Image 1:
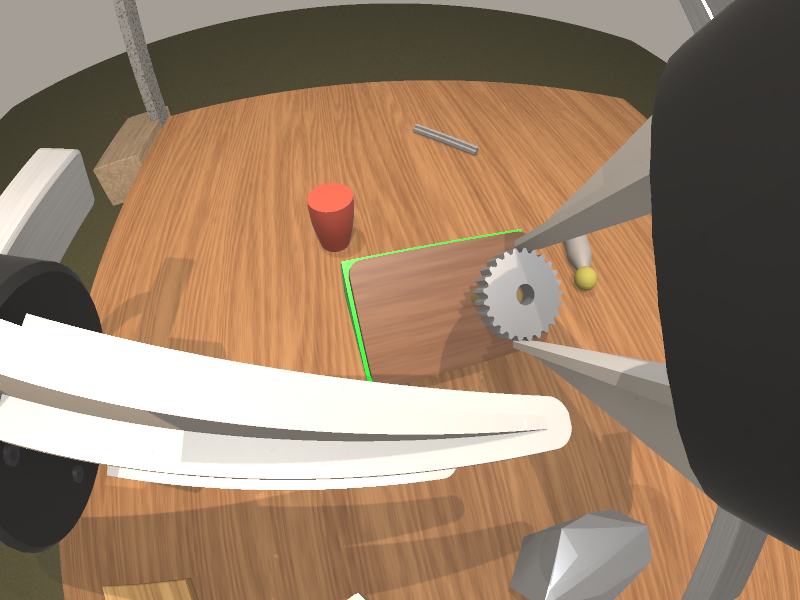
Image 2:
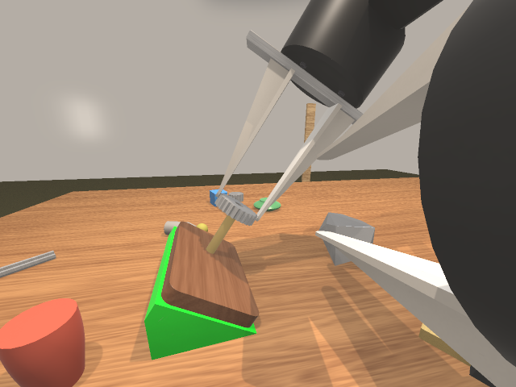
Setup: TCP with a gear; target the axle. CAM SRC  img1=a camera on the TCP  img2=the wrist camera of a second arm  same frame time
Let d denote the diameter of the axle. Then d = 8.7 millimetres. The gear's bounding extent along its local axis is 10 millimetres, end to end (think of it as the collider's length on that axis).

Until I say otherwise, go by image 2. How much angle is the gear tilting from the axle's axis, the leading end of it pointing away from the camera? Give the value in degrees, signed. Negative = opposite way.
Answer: 0
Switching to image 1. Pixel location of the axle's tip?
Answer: [513, 295]
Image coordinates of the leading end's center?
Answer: [514, 295]
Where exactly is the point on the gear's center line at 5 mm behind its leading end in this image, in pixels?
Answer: [520, 294]
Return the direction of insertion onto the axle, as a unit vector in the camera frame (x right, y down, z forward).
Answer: [-0.19, 0.02, 0.98]
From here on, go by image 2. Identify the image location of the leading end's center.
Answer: [233, 213]
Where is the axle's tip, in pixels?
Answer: [232, 214]
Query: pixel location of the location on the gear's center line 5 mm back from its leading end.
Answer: [236, 208]
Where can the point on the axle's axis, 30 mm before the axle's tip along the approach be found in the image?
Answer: [250, 187]
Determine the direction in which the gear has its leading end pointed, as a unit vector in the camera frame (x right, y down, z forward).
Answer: [-0.54, 0.84, 0.09]
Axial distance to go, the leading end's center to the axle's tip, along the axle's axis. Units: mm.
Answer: 1.5 mm
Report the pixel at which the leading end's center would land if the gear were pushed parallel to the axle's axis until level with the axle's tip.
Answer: [232, 214]
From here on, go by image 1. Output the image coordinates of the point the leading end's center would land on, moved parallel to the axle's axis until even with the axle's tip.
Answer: [513, 295]
